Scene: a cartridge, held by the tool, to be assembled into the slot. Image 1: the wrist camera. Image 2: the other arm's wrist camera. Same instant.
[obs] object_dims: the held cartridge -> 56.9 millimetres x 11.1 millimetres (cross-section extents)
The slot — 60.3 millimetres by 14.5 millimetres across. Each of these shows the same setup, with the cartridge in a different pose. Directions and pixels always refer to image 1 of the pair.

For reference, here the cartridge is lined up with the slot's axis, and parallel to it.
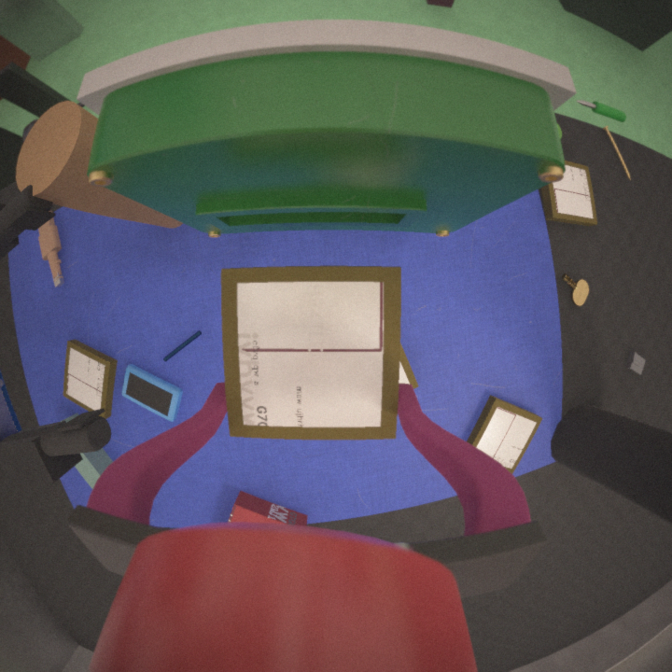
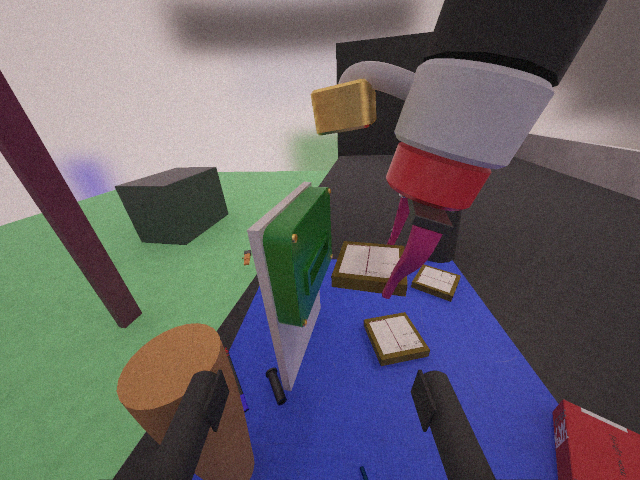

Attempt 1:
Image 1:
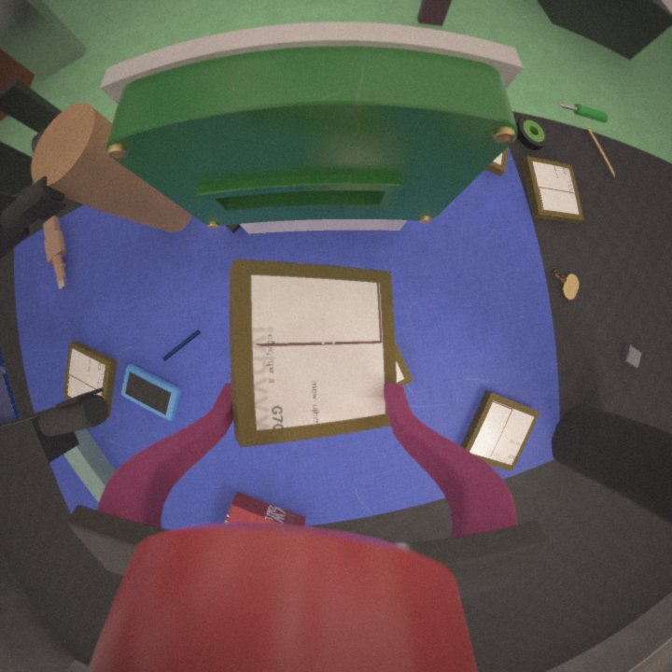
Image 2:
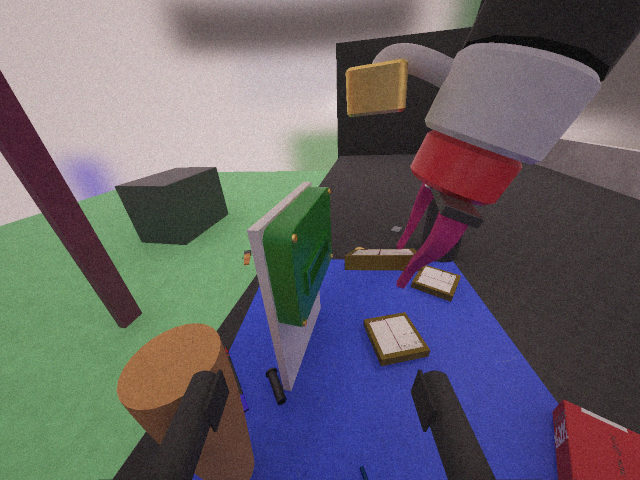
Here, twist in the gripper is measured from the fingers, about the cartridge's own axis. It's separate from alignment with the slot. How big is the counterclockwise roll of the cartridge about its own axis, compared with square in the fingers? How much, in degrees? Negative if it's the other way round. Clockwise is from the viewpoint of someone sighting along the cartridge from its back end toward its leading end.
-25

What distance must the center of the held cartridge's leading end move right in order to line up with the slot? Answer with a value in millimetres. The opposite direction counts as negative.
-4.9

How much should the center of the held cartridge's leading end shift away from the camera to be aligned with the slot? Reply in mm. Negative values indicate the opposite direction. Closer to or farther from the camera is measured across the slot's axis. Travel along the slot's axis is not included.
1.8

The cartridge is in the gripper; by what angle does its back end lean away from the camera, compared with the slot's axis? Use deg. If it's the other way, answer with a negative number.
-6

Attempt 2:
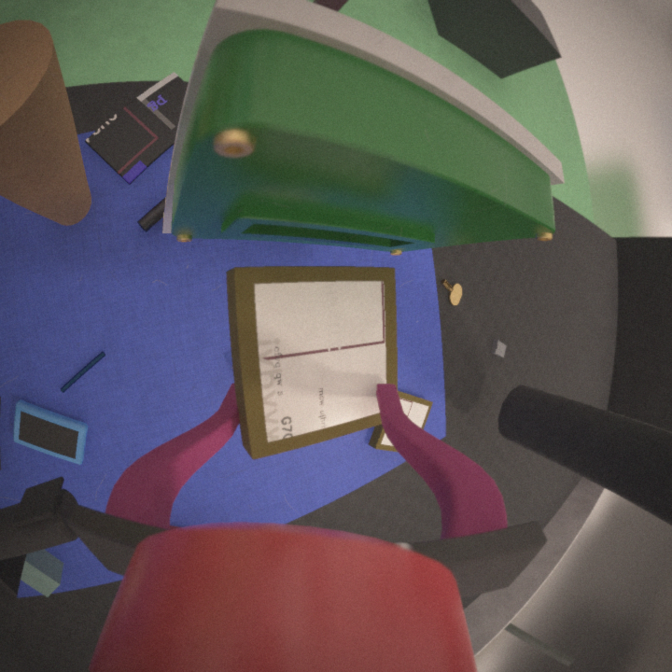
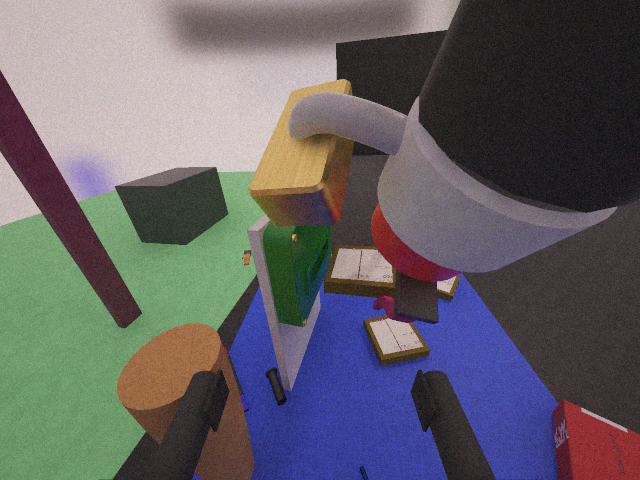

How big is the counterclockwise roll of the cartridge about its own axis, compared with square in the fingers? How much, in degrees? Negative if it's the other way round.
-31

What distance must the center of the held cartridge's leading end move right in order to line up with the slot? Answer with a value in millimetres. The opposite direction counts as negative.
6.1

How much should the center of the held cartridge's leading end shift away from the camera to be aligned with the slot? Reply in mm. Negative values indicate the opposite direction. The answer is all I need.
1.8

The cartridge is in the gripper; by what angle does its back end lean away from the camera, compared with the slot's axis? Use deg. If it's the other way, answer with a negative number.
0

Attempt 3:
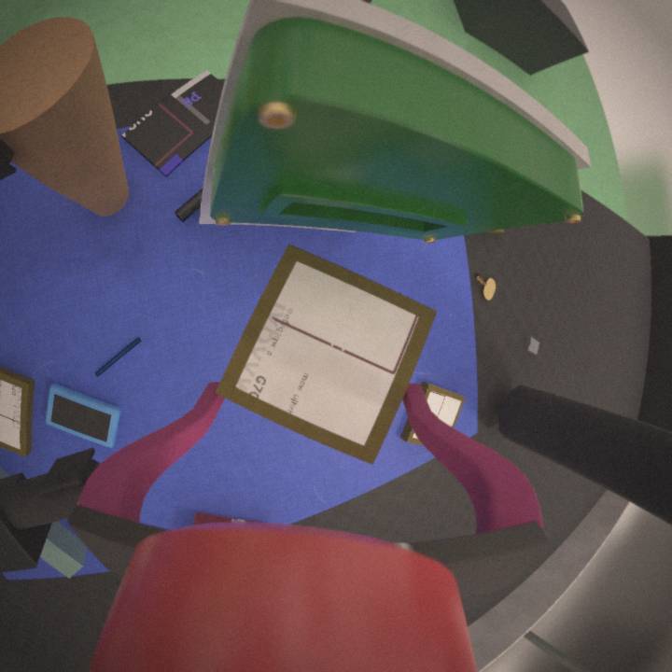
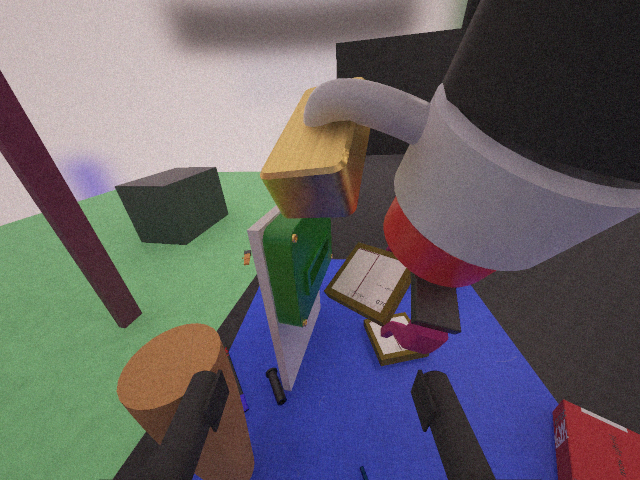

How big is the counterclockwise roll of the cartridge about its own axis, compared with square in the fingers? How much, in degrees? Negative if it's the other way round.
-4

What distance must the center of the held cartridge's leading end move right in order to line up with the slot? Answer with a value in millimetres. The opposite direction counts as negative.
3.3

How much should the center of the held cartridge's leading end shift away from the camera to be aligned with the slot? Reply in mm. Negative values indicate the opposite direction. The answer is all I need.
-7.0

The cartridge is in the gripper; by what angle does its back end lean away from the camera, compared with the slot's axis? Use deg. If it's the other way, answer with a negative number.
-19
